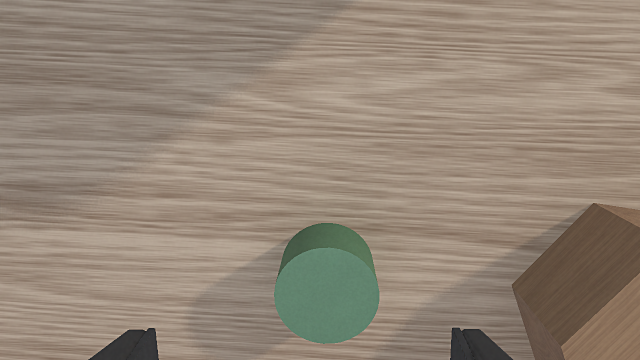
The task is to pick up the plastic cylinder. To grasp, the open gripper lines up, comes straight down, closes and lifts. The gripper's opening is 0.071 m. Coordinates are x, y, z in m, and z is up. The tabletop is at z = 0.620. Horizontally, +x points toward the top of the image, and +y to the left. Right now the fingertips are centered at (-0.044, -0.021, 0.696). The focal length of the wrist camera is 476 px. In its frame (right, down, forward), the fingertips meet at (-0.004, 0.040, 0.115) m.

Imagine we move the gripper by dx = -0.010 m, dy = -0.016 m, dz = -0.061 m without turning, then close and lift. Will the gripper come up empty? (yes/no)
no

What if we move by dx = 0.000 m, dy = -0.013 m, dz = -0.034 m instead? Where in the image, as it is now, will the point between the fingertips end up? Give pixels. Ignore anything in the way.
(350, 284)

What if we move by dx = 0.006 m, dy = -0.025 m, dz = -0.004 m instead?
(406, 317)
